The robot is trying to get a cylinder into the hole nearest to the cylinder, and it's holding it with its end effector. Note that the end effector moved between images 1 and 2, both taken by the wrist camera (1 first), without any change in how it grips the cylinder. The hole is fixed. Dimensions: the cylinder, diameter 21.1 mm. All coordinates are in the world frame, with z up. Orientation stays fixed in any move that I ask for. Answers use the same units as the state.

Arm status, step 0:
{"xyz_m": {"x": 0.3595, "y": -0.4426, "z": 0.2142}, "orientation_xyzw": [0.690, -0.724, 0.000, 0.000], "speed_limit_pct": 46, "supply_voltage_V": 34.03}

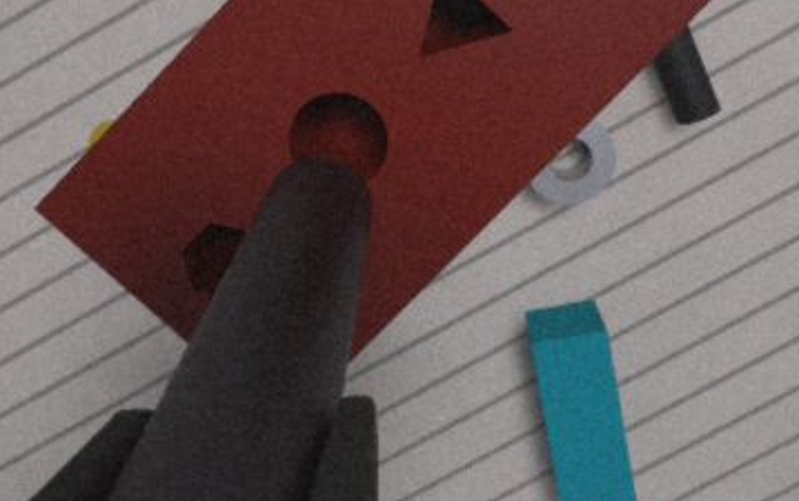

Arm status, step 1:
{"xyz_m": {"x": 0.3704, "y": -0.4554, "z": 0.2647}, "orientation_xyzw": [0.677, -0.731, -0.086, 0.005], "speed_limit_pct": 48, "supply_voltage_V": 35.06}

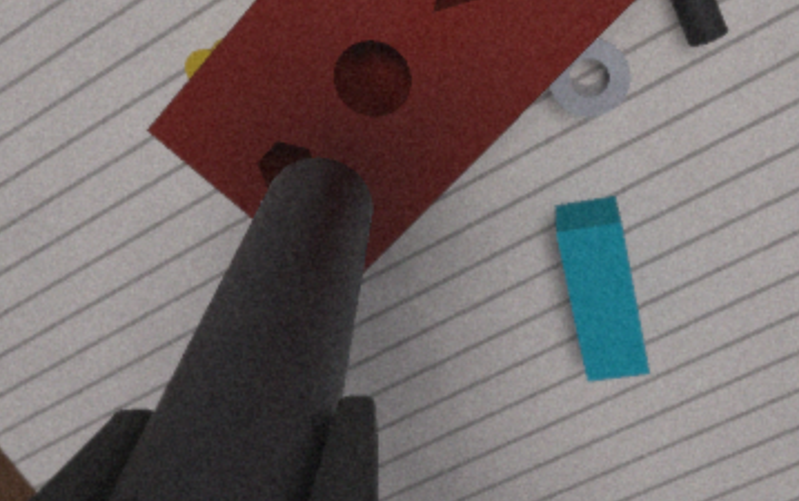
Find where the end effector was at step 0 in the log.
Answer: {"x": 0.3595, "y": -0.4426, "z": 0.2142}
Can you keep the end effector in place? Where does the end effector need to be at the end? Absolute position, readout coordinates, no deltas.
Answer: {"x": 0.3704, "y": -0.4554, "z": 0.2647}
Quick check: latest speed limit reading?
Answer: 48%
